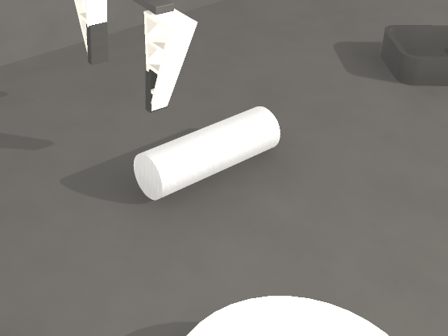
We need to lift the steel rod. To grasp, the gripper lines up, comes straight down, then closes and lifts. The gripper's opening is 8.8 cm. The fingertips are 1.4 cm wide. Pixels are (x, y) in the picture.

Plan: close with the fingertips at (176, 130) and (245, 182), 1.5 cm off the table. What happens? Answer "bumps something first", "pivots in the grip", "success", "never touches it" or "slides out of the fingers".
success
